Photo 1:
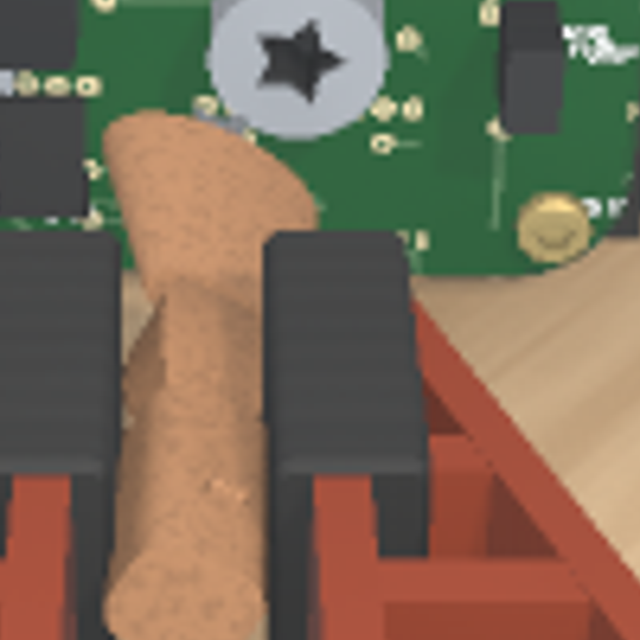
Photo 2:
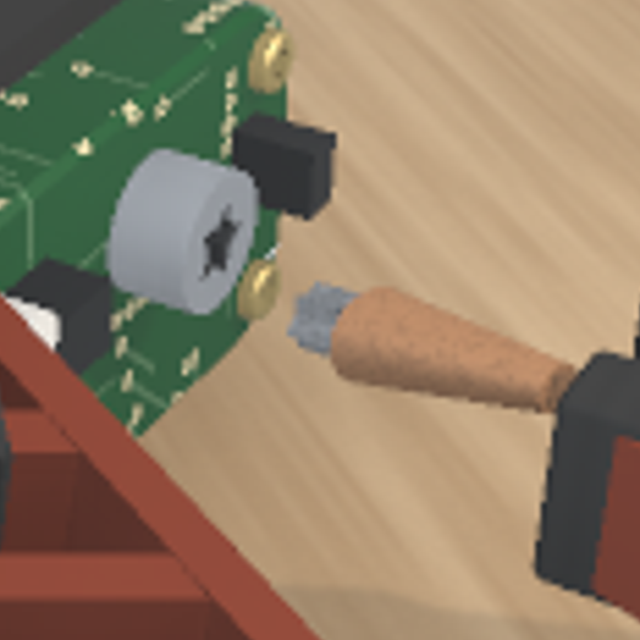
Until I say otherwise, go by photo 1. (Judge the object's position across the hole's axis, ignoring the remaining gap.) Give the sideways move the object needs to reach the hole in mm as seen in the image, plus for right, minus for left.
+5 mm
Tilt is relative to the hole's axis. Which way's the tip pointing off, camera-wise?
Away from the camera.
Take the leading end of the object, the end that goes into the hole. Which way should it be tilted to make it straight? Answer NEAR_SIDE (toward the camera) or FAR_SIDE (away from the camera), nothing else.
NEAR_SIDE
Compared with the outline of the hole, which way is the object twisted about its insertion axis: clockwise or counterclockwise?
It's twisted clockwise.
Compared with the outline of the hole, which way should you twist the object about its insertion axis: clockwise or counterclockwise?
Twist it counterclockwise.
